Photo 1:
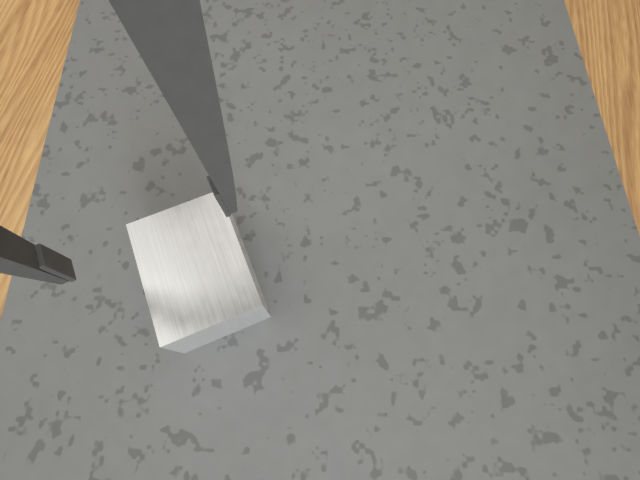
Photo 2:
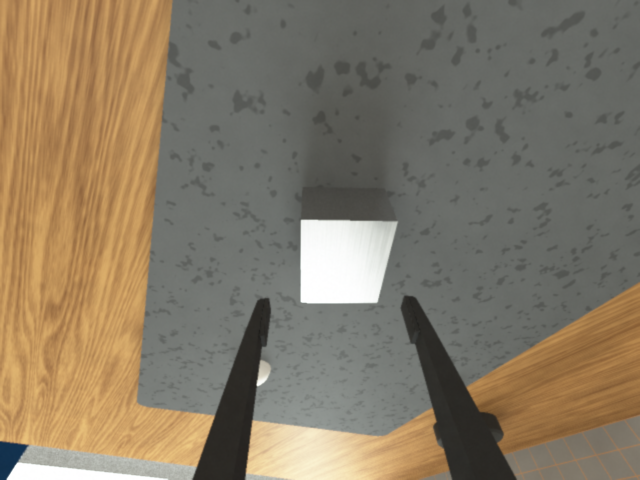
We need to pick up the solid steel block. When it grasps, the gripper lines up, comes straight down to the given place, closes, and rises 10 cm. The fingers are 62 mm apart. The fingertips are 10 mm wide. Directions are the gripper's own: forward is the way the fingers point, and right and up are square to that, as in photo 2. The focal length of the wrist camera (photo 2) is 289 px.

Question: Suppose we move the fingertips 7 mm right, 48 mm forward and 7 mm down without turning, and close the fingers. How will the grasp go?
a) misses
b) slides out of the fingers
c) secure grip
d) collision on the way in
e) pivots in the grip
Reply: c

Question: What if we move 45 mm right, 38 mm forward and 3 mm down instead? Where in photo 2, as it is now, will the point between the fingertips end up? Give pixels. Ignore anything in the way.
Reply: (408, 252)

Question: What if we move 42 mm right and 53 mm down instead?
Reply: (404, 357)
